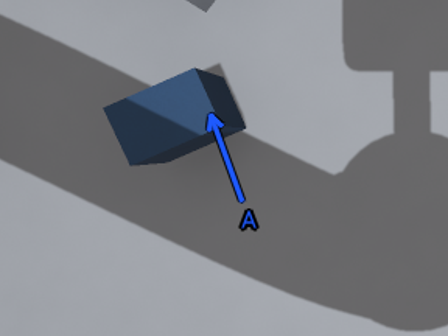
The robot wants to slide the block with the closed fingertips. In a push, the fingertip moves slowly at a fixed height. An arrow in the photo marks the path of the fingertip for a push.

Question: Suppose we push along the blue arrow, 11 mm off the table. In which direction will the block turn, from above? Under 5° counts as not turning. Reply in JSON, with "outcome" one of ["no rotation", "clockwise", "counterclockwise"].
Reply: {"outcome": "counterclockwise"}
